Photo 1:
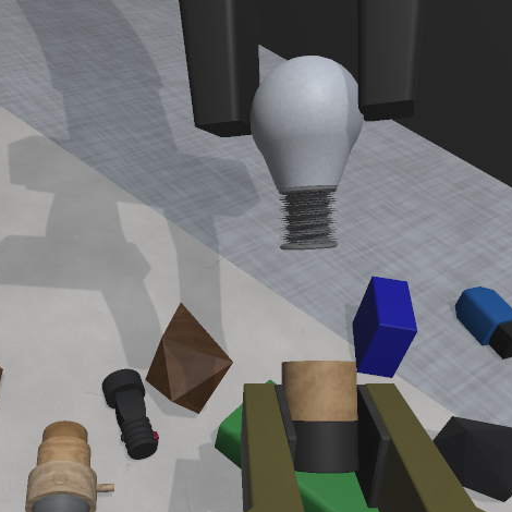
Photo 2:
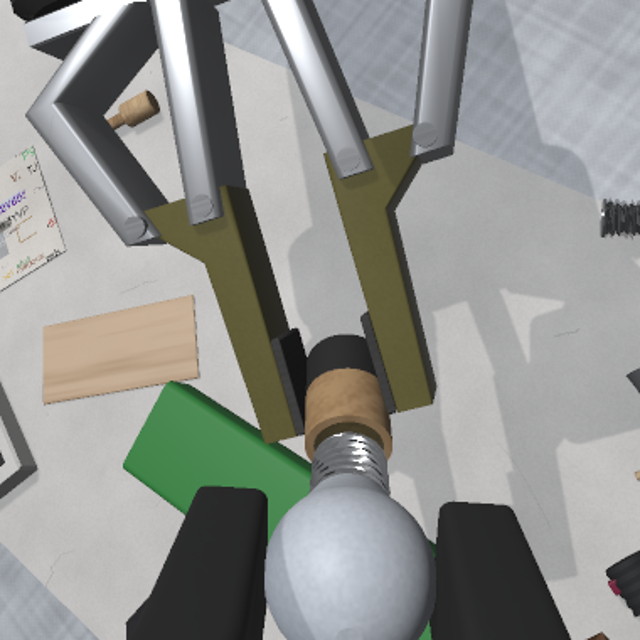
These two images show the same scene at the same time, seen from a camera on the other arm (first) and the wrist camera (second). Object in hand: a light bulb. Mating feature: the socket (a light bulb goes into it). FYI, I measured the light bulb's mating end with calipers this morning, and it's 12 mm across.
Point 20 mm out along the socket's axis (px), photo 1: [316, 277]
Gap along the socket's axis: 22.2 mm
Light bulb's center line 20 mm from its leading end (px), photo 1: [306, 146]
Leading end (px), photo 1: [308, 248]
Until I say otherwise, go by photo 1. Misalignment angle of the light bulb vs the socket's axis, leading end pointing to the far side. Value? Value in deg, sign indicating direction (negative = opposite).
16
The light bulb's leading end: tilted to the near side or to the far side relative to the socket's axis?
Far side
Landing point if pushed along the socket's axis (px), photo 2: [345, 367]
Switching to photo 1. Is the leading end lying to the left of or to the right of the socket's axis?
Left
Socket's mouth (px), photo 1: [318, 362]
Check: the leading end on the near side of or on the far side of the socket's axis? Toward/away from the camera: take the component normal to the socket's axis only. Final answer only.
Near side
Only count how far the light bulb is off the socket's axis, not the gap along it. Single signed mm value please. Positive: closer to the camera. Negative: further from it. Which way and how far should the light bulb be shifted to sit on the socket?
-20.1
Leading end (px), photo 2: [349, 463]
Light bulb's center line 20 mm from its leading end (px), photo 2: [349, 546]
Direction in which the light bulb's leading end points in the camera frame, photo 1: [0.06, 0.98, 0.17]
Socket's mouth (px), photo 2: [348, 446]
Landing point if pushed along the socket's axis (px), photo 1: [310, 357]
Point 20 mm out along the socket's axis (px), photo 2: [351, 534]
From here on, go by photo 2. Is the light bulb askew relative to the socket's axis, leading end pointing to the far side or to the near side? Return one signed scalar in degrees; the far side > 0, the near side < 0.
16
